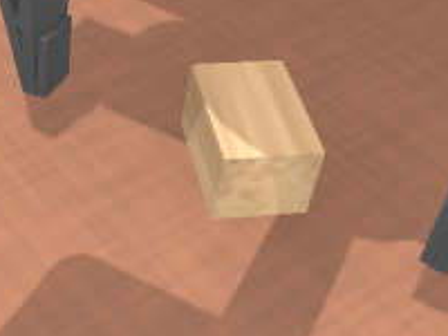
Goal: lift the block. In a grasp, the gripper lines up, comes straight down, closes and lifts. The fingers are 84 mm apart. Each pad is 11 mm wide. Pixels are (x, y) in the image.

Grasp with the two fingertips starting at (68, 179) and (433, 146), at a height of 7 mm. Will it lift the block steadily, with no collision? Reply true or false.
true
